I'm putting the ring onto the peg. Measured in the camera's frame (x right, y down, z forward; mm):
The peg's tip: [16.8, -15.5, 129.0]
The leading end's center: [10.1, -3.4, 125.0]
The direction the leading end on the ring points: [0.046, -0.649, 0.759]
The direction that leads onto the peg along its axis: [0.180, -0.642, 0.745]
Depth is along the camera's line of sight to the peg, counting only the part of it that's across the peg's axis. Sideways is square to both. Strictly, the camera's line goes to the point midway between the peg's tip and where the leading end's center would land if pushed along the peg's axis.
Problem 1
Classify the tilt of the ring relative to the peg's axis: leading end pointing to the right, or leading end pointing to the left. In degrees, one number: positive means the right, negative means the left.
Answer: -8
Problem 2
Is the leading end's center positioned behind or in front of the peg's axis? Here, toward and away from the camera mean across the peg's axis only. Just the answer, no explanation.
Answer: Behind
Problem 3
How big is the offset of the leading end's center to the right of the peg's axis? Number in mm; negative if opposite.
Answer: -4.2
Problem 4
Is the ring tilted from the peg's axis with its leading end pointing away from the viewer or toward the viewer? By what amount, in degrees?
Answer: Away, 1°
